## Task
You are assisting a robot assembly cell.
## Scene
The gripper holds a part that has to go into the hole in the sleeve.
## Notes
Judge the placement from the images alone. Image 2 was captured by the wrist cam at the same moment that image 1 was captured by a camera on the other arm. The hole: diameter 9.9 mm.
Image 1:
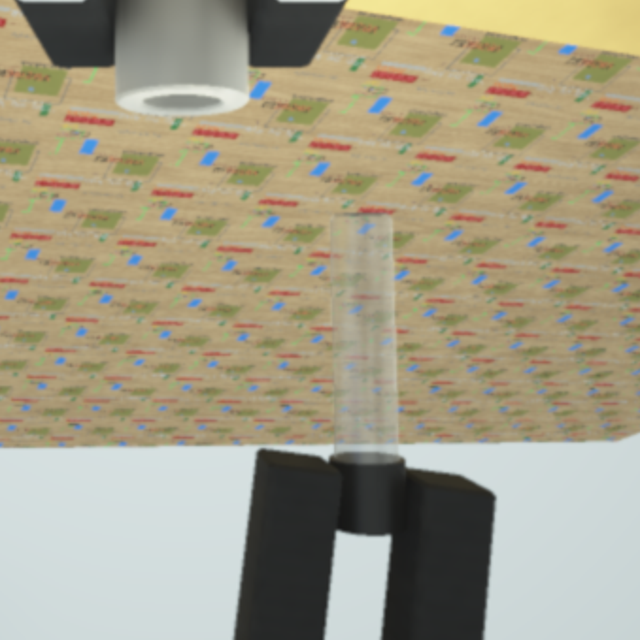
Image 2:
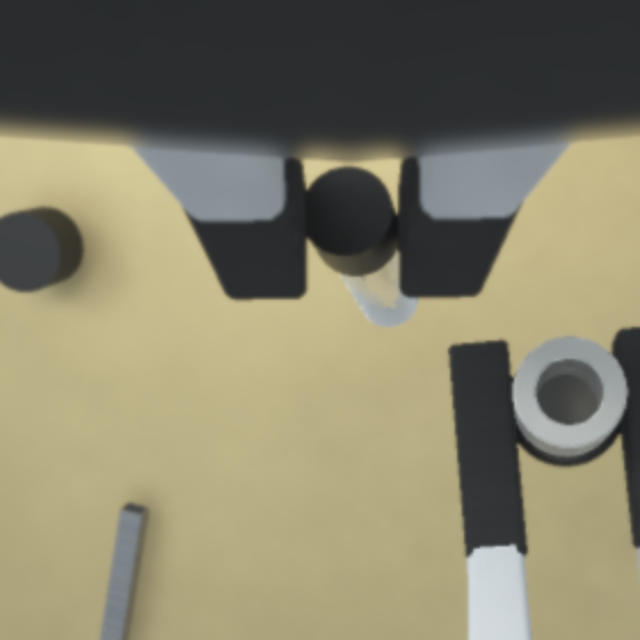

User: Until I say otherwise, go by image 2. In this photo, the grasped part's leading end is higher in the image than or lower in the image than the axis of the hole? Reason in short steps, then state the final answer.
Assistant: Leading end at (389, 299), hole at (569, 391)
Gap along the axis ≈ 12.7 mm
Pushed straight in, it lands at (399, 316)
Its miss has a component of 78.8 px up in the image
Scale that way ≈ 6.57 px/mm
Offset = 78.8 / 6.57 = 12.0 mm
=> higher

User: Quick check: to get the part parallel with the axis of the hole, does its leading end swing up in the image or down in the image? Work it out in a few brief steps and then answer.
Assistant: Leading end at (389, 299)
30 mm back along its center line: (360, 240)
If it were straight, that would be at (360, 249)
The difference has a component of 8.8 px up in the image
At about 8.34 px/mm, that's 8.8 / 8.34 = 1.1 mm
Its rear end leans asin(1.1 / 30) = 2° that way, so its leading end points down in the image
=> up
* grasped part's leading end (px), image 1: (360, 214)
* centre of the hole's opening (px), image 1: (181, 103)
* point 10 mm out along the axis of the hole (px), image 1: (182, 182)
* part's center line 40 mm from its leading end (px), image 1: (368, 515)
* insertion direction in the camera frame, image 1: [-0.01, -0.99, 0.16]
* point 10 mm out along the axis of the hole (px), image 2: (572, 382)
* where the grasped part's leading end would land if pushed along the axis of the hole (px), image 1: (357, 123)
